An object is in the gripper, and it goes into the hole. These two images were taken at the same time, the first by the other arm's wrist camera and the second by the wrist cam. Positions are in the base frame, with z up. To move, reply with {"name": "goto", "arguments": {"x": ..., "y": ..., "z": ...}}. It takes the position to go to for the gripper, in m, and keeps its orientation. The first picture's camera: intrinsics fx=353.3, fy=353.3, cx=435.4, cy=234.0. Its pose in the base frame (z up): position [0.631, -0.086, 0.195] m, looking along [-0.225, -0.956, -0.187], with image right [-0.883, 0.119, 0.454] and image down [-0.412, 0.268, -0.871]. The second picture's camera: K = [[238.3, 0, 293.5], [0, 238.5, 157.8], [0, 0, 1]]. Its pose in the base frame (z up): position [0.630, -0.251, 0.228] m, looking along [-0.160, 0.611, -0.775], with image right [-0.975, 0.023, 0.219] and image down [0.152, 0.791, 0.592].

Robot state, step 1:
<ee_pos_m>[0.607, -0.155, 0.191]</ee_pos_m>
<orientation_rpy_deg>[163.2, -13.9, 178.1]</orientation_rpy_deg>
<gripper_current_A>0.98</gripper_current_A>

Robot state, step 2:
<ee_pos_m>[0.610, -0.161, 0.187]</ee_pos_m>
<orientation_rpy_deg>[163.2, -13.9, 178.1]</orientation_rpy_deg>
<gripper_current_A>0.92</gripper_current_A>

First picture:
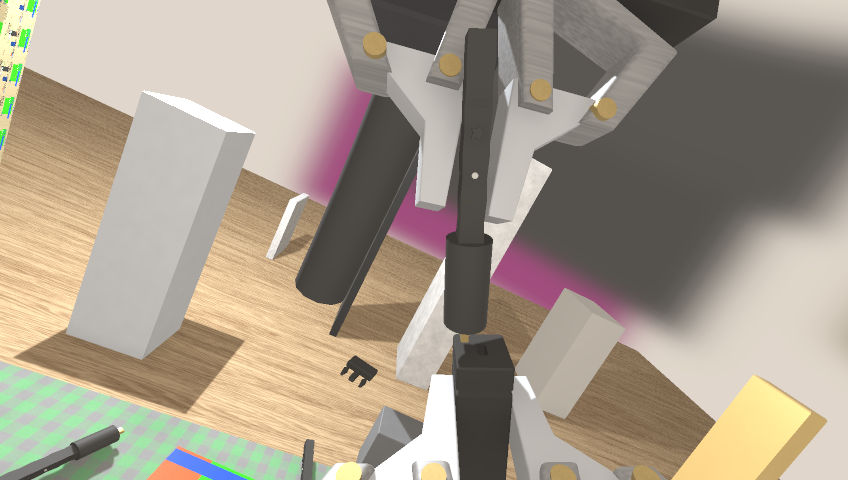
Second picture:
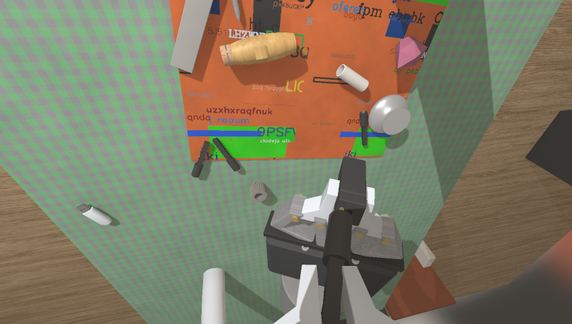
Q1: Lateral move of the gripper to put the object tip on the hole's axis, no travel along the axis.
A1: {"name": "goto", "arguments": {"x": 0.607, "y": -0.158, "z": 0.189}}
